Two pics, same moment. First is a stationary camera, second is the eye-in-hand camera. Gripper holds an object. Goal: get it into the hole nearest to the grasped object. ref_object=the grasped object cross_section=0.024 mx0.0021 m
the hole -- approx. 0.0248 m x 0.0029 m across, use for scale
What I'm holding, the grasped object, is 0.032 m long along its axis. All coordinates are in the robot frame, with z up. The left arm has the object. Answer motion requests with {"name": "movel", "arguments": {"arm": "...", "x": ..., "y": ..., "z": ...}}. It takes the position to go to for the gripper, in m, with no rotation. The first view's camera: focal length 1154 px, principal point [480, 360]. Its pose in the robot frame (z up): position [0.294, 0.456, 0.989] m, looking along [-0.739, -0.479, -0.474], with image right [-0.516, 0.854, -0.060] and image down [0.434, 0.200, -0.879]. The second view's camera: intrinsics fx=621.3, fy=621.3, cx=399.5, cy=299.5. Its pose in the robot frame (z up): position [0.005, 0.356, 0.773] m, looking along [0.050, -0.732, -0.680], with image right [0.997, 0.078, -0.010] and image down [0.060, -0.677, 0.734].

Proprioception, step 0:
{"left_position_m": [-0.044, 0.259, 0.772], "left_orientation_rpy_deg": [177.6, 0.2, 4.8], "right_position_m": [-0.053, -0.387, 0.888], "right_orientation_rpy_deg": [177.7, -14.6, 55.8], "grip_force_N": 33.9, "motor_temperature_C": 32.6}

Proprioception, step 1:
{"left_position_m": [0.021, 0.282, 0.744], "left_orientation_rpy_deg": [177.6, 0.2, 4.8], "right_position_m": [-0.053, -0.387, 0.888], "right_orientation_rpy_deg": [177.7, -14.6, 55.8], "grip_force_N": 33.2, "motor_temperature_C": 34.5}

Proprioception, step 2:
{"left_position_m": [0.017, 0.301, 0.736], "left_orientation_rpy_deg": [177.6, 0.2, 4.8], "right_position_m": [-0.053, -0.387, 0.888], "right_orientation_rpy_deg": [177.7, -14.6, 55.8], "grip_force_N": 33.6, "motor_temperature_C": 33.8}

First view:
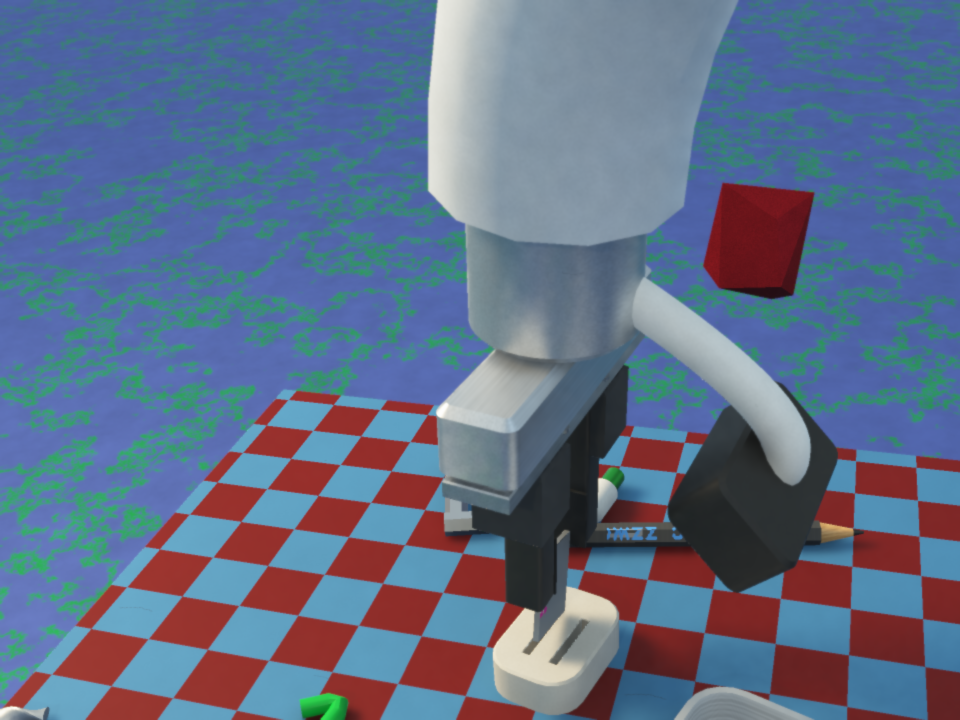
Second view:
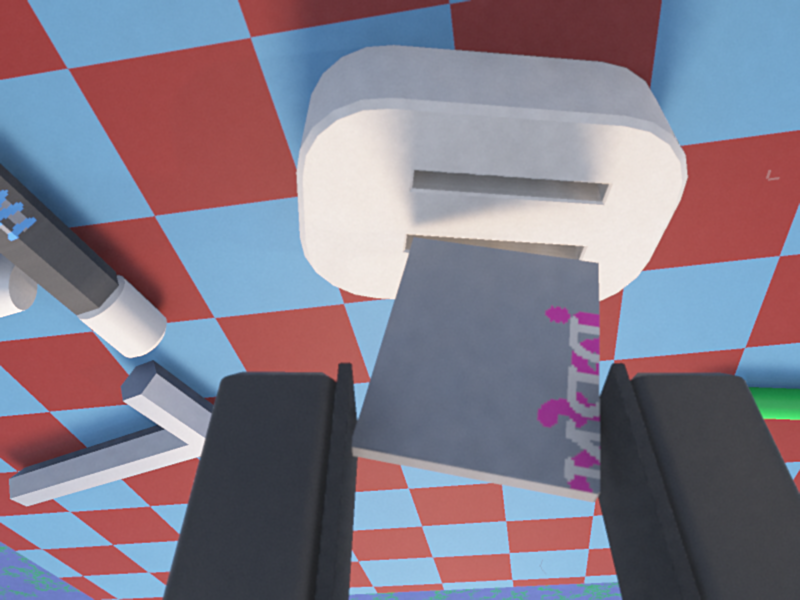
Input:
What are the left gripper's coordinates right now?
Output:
[0.017, 0.301, 0.736]

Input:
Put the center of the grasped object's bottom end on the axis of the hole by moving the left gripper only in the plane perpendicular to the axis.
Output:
{"name": "movel", "arguments": {"arm": "left", "x": 0.017, "y": 0.298, "z": 0.736}}

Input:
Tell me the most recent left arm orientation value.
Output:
[177.6, 0.2, 4.8]

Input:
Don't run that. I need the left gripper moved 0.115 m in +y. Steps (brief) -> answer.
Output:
Now at [0.017, 0.301, 0.736]
Move by [0.000, 0.115, 0.000]
x: 0.017 + 0.000 = 0.017
y: 0.301 + 0.115 = 0.416
z: 0.736 + 0.000 = 0.736
Answer: {"name": "movel", "arguments": {"arm": "left", "x": 0.017, "y": 0.416, "z": 0.736}}
